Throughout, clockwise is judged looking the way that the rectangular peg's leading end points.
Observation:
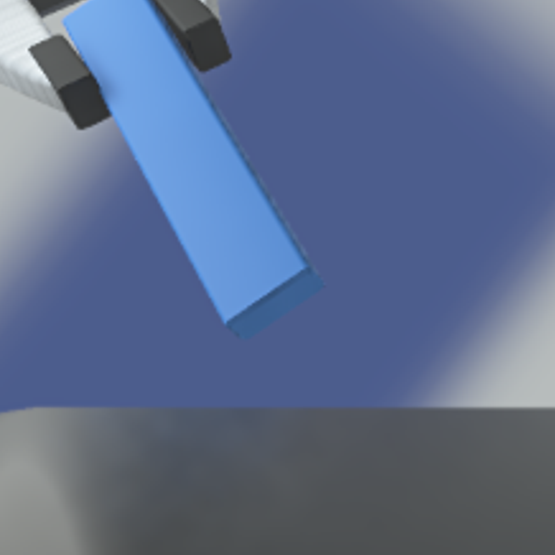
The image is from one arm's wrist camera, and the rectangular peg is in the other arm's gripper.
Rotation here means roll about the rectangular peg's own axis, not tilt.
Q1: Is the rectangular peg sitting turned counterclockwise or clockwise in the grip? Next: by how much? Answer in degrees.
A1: Clockwise, 15.6 degrees

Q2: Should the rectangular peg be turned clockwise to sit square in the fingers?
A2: No
